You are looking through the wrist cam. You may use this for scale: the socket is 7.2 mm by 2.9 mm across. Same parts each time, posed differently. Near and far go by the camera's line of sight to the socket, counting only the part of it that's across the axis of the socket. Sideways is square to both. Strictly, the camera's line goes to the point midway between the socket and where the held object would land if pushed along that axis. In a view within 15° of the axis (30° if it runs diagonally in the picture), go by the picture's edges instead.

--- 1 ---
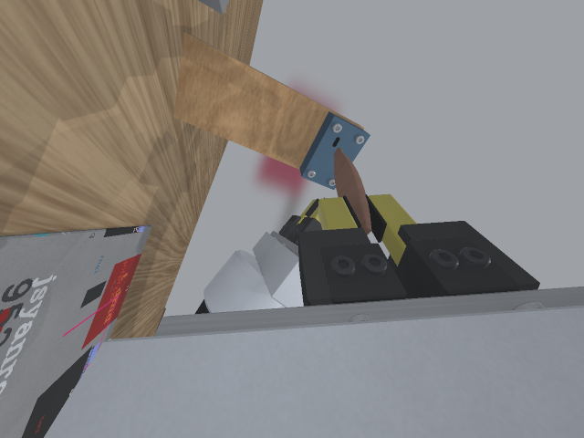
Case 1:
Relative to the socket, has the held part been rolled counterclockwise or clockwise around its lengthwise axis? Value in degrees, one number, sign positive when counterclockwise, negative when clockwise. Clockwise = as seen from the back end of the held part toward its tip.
1
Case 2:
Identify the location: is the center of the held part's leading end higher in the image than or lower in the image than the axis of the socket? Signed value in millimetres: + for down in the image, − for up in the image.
3.3
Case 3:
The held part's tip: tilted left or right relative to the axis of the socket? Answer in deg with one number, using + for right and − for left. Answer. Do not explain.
6
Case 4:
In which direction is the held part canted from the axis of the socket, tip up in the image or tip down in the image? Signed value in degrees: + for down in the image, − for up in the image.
-3
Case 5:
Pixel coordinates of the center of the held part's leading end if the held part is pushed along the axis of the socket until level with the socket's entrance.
x=333, y=146
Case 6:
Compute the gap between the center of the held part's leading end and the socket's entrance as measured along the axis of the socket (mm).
10.2

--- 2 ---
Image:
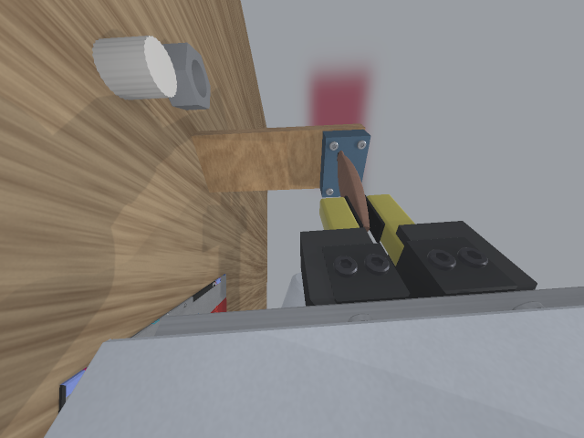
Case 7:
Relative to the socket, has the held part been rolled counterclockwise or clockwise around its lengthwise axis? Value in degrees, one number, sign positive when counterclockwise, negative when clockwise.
-12
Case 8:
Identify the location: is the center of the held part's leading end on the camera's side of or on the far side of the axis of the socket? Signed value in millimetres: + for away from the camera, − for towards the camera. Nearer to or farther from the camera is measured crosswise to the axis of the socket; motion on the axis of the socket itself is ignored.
-3.6
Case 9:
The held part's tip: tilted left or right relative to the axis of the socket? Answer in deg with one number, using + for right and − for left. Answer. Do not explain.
4
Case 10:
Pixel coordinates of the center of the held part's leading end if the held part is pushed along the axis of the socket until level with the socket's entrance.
x=338, y=152
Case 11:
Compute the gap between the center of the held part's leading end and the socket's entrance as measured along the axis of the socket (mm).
6.3

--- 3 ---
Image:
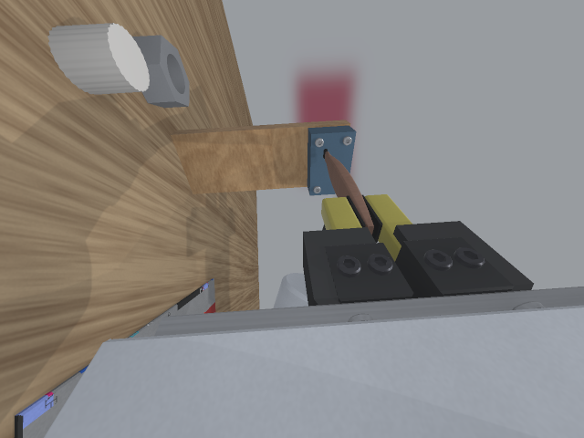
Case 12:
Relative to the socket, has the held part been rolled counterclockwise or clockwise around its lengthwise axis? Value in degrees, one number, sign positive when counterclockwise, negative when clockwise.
0
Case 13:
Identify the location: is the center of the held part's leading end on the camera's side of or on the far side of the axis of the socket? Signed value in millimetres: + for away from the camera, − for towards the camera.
0.0
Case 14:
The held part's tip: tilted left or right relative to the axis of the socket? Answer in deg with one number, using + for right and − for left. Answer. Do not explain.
0
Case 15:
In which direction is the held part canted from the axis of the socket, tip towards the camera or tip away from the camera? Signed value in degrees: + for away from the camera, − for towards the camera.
0
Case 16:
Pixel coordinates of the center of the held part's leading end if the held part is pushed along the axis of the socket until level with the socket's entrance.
x=325, y=153
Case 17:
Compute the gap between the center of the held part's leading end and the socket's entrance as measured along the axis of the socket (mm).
4.9

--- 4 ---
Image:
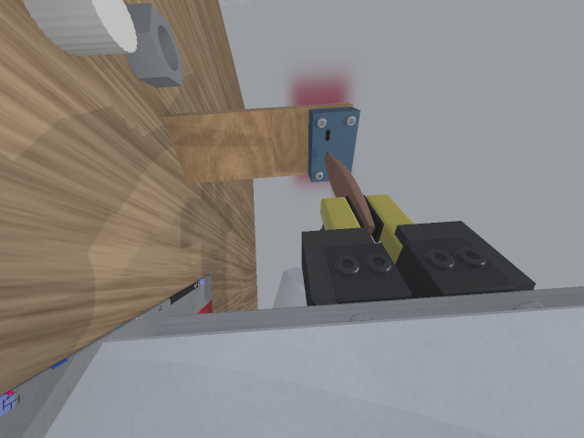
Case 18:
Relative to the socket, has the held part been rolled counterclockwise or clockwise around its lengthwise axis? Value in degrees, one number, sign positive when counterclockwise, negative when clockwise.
-11
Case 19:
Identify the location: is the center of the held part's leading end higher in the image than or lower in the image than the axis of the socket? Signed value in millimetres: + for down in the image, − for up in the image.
12.4
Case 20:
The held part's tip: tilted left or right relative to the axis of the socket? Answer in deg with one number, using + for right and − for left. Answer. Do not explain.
1
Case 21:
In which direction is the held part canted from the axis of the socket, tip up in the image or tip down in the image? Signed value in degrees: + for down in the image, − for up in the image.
-1
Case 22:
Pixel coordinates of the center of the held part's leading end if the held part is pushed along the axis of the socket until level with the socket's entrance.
x=325, y=154
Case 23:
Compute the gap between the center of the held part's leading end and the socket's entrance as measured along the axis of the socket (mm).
4.5

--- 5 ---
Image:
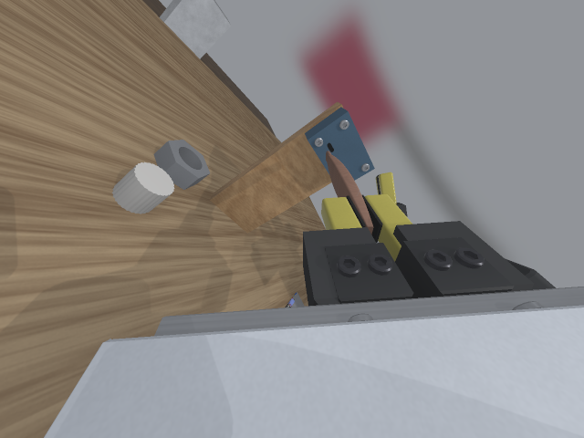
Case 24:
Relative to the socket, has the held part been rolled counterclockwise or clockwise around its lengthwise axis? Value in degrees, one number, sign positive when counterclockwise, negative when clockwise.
-32
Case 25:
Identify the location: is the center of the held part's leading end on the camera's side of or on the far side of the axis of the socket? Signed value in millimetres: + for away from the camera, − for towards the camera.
1.4
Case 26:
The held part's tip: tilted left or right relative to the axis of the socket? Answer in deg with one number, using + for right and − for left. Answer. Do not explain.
1
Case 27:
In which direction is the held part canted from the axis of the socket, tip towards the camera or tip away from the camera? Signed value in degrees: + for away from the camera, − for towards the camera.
0
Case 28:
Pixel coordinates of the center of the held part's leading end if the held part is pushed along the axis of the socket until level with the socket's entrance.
x=326, y=153
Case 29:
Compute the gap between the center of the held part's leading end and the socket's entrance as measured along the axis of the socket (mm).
5.1

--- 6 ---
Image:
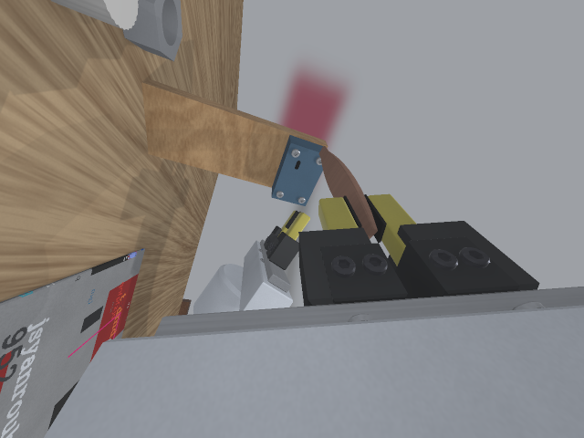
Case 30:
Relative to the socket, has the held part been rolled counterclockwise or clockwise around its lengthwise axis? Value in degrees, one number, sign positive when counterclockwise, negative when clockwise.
-5
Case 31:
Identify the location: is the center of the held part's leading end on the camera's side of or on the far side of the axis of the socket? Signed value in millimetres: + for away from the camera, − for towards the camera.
-7.5
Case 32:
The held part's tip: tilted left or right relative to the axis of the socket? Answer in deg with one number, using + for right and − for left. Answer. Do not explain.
-4
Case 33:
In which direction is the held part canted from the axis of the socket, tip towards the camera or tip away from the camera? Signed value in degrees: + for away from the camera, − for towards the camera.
-2
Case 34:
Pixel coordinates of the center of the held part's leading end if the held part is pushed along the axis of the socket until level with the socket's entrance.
x=321, y=147
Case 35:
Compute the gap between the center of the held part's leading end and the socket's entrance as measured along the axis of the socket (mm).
6.2

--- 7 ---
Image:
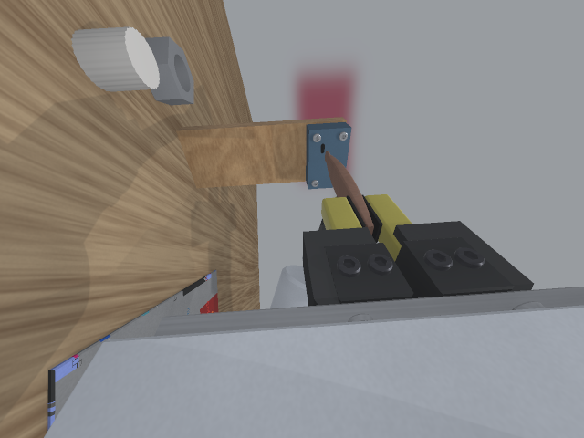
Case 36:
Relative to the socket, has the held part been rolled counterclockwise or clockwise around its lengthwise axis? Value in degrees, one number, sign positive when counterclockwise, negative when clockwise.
0
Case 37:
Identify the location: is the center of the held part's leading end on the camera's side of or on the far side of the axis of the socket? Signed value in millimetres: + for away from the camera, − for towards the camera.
-0.1
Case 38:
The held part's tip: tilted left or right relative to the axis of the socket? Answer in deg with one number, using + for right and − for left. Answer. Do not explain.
0
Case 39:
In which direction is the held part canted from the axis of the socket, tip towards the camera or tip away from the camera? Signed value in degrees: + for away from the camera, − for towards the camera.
0
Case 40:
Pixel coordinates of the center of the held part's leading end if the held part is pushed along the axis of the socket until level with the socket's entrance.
x=322, y=148
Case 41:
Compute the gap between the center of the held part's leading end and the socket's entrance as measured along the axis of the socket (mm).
15.0

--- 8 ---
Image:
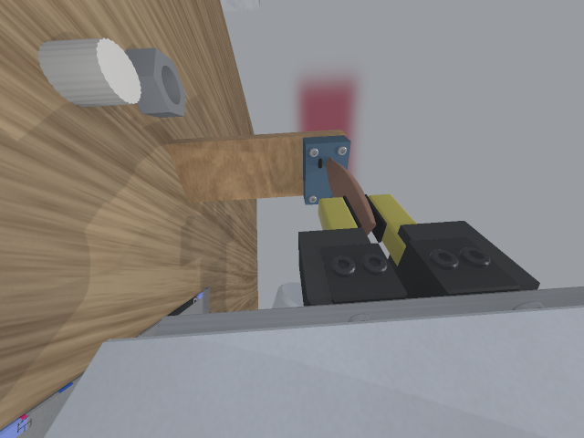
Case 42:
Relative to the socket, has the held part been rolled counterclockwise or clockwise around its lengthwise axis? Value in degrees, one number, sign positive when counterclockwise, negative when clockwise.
-28
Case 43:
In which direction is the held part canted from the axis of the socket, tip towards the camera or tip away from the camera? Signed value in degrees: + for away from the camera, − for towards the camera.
3
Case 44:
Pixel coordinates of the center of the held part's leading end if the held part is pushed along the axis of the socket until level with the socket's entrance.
x=328, y=161
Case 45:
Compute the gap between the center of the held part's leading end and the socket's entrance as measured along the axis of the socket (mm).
0.3
